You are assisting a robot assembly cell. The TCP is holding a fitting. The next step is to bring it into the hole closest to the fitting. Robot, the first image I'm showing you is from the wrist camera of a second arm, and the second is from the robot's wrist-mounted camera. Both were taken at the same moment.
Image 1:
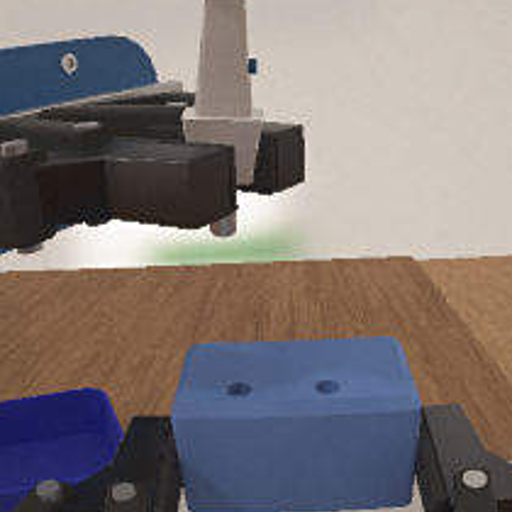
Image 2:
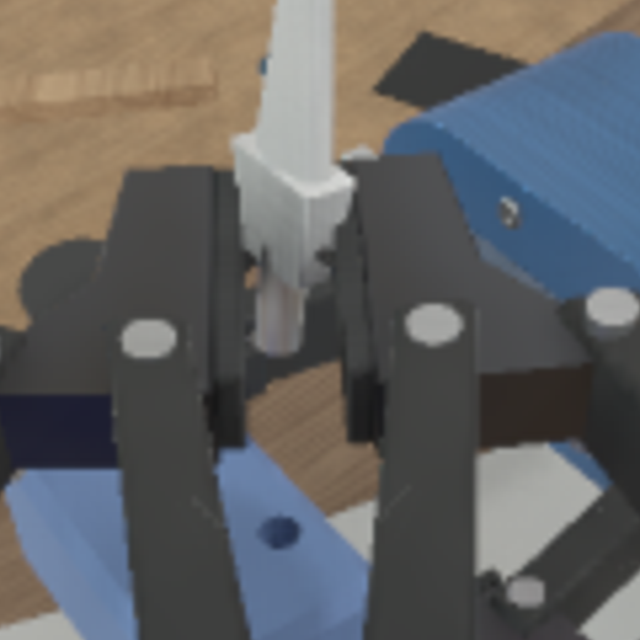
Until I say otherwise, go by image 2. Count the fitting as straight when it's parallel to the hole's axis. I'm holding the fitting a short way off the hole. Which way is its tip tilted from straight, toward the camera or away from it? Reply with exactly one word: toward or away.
toward
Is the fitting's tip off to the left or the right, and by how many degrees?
The left, 7°
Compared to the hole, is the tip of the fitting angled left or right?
Left.
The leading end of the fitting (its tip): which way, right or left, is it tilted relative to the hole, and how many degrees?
Left, 7°
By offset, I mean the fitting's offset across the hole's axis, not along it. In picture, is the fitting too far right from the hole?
Yes
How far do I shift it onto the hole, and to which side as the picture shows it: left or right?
1.1 mm to the left
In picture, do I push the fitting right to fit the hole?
No
